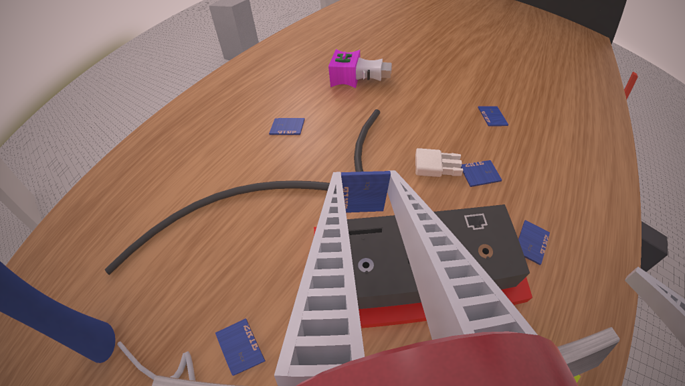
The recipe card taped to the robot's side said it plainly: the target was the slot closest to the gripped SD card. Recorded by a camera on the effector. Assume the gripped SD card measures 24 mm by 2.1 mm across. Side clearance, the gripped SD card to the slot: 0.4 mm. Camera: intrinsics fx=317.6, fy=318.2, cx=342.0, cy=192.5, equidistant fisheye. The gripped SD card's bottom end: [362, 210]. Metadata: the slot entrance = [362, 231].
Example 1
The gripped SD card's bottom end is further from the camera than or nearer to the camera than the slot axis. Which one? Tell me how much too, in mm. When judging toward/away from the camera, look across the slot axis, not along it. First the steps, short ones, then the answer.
Leading end at [362, 210], slot at [362, 231]
Gap along the axis ≈ 22.9 mm
Pushed straight in, it lands at [362, 231]
Its miss has a component of 0.2 px nearer to the camera
Scale that way ≈ 1.38 px/mm
Offset = 0.2 / 1.38 = 0.1 mm
So: Nearer, 0.1 mm
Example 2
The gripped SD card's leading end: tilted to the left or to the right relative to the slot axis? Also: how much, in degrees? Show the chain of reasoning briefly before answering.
Leading end at [362, 210]
30 mm back along its center line: [365, 175]
If it were straight, that would be at [361, 175]
The difference has a component of 4.6 px to the right
At about 2.06 px/mm, that's 4.6 / 2.06 = 2.2 mm
Its upper end leans asin(2.2 / 30) = 4° that way, so its leading end points to the left
So: Left, 4°
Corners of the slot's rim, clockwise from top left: [342, 231], [382, 227], [382, 232], [342, 235]
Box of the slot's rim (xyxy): [342, 227, 382, 235]
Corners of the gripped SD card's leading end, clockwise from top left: [340, 210], [382, 208], [383, 211], [340, 213]
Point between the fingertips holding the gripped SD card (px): [364, 181]
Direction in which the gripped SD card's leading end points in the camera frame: [-0.01, 0.61, 0.79]
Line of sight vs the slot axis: 31°
